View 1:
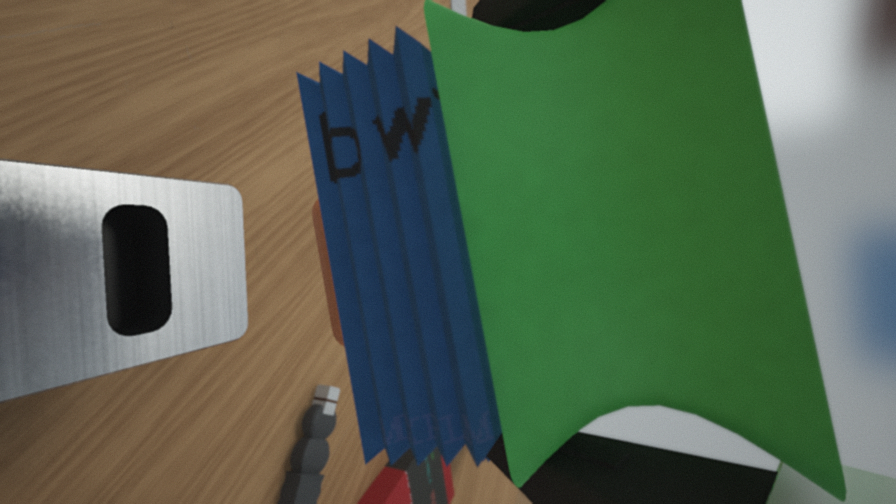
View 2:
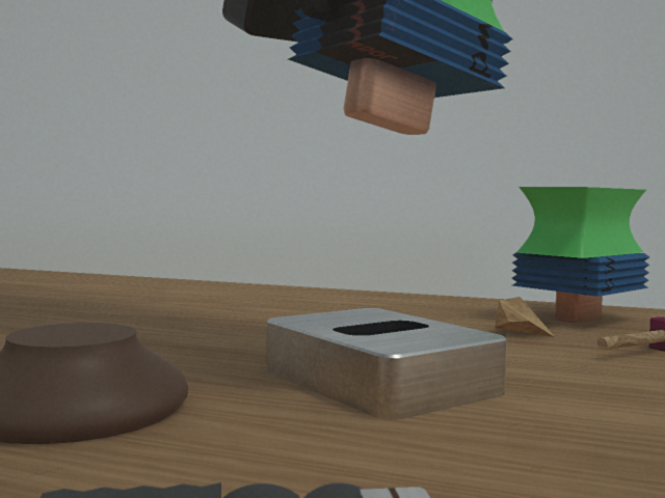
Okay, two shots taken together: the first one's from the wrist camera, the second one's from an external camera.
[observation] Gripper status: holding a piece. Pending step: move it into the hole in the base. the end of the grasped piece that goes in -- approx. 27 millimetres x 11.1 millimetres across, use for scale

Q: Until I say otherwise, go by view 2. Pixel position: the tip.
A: (386, 124)

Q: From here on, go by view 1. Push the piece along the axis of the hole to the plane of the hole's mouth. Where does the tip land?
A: (139, 269)

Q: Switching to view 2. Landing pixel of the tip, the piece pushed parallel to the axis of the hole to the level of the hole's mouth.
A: (381, 327)

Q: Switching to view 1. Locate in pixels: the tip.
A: (342, 270)

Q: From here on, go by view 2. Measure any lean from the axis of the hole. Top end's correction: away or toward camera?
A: toward

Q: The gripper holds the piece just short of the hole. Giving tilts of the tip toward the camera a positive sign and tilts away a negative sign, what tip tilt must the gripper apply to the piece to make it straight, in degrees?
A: -6°

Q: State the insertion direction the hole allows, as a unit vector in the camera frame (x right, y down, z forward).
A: [-0.02, 1.00, 0.07]

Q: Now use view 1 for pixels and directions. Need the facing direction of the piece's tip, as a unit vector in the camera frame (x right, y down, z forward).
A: [-0.90, 0.18, 0.41]

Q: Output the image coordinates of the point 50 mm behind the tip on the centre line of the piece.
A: (655, 206)

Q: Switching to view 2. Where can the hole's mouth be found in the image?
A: (381, 327)

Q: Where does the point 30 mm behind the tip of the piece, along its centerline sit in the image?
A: (403, 20)

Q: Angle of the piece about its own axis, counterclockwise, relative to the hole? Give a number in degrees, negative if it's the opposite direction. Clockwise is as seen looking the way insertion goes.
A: 0

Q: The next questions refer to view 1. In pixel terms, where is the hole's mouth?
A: (139, 269)

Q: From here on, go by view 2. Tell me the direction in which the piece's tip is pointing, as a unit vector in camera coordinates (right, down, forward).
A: [-0.16, 0.99, -0.02]

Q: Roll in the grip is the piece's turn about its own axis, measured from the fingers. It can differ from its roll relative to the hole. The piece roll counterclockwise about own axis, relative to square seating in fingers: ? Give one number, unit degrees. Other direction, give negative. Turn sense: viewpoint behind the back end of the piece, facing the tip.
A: 0

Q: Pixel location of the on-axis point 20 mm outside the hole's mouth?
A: (383, 258)

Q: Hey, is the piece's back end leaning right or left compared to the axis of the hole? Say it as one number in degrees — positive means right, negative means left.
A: 8

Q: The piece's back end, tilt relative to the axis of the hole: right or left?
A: right
